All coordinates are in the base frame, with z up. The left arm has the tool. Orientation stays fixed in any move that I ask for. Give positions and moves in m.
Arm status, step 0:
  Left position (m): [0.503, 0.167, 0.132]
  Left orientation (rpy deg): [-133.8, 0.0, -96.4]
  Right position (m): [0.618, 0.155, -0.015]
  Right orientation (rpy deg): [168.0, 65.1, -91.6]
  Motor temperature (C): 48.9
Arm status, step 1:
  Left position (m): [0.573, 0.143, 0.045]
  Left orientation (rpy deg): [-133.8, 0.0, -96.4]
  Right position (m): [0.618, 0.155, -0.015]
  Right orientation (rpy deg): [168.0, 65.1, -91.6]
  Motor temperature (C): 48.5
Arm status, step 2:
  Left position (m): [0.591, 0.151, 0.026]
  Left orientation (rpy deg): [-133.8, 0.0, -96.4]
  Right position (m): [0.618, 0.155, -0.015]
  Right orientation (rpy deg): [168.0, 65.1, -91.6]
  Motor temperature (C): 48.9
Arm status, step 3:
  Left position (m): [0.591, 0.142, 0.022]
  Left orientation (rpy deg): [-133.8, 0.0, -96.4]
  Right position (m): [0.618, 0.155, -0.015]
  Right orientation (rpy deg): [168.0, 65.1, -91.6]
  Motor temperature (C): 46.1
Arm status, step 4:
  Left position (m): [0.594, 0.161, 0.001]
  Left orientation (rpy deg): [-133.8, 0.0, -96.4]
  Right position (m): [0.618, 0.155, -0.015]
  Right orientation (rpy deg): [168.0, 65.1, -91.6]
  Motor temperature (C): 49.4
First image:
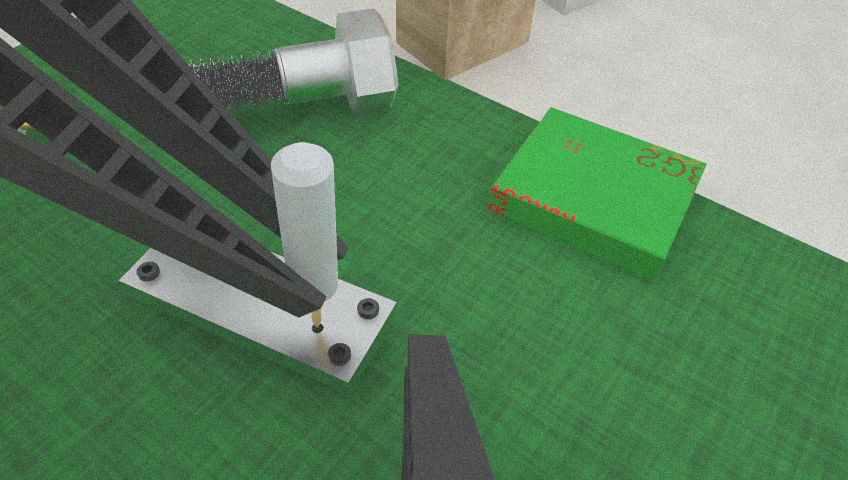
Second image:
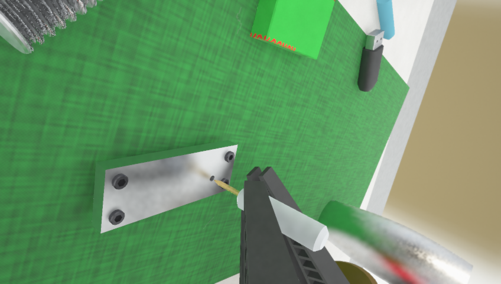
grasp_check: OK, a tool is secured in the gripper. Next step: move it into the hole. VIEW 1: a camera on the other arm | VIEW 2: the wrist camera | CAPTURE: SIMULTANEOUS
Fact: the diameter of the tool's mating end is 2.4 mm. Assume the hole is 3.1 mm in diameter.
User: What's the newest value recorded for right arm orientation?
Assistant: [168.0, 65.1, -91.6]
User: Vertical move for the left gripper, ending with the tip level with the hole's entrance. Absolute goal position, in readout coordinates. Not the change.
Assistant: [0.594, 0.161, 0.000]
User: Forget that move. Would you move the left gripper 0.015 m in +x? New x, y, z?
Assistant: [0.609, 0.161, 0.001]
